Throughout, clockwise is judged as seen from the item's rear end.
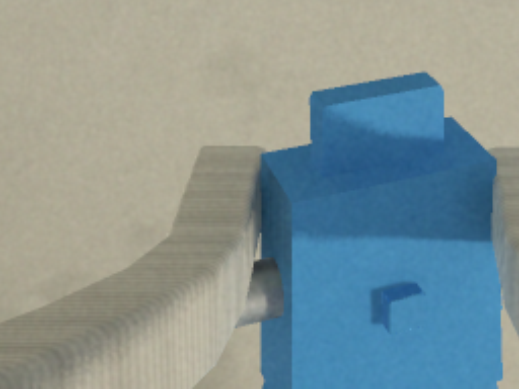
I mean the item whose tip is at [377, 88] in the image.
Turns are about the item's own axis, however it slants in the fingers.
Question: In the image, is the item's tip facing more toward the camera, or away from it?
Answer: toward
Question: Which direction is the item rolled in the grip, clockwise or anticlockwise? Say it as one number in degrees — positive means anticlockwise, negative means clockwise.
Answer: -22
